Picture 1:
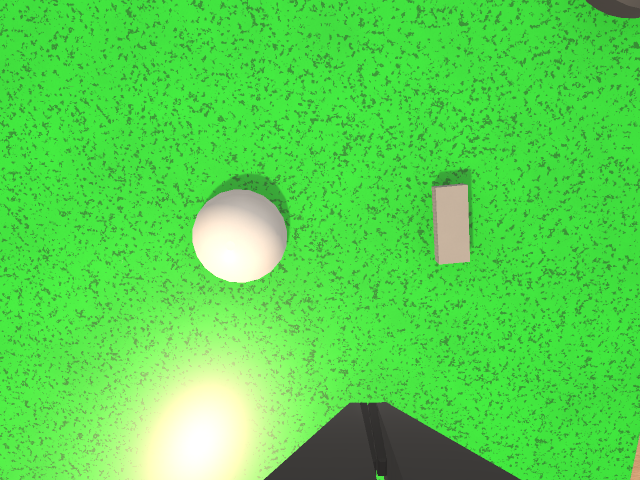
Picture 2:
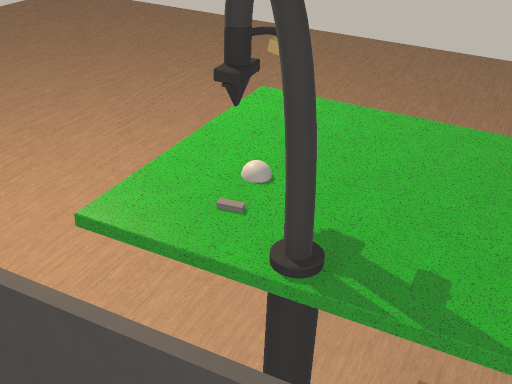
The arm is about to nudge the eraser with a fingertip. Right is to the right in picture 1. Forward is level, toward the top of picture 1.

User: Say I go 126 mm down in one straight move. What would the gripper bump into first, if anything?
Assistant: Nothing
